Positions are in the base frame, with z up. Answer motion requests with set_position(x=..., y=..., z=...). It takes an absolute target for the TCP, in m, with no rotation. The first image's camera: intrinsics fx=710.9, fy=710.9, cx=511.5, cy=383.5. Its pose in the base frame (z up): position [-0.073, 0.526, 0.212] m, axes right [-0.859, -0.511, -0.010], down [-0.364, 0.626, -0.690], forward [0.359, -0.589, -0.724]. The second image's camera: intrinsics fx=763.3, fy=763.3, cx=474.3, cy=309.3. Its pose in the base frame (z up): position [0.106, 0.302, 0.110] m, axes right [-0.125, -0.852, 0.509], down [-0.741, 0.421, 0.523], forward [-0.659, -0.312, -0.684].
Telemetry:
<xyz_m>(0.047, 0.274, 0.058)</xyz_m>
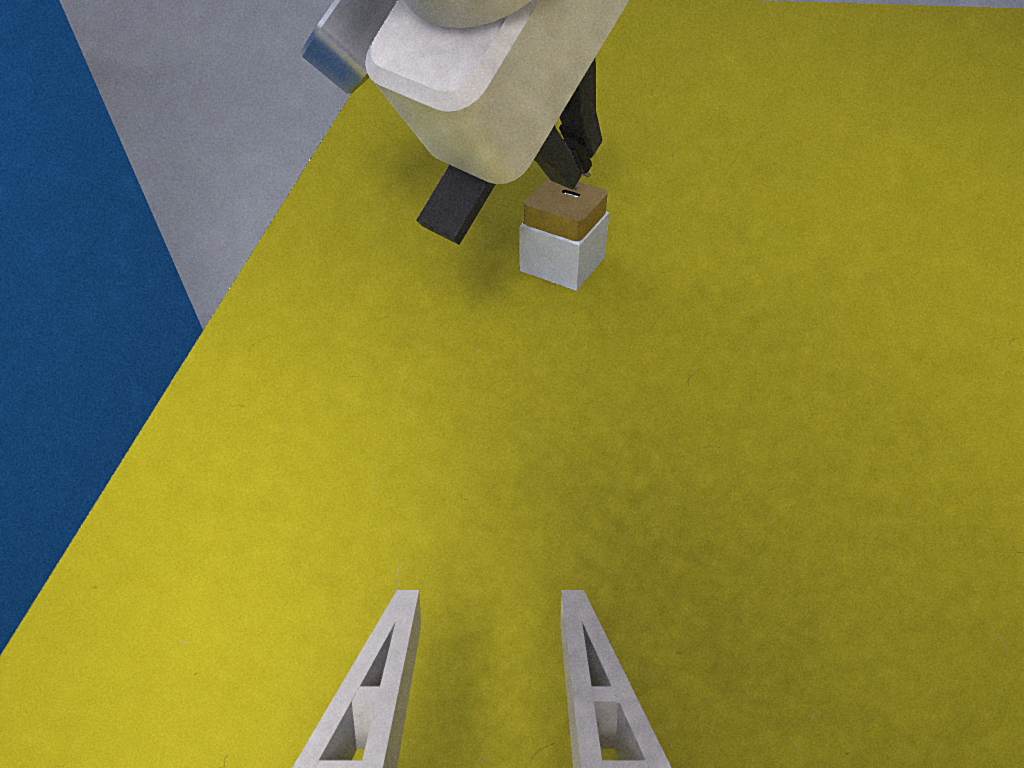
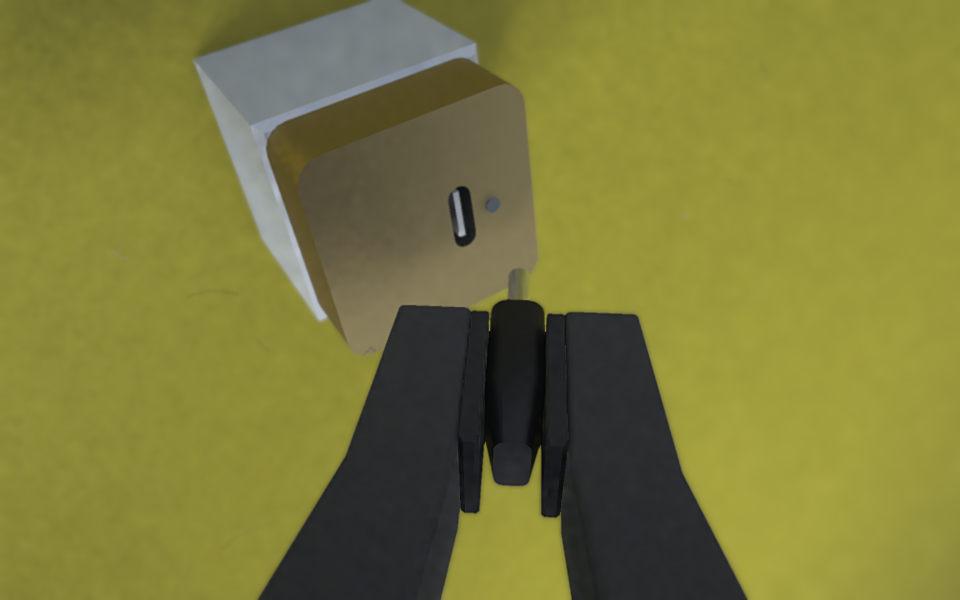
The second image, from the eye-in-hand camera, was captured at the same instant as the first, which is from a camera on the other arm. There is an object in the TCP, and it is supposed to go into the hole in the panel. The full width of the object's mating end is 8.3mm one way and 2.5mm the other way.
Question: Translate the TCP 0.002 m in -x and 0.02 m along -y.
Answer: set_position(x=0.045, y=0.254, z=0.058)
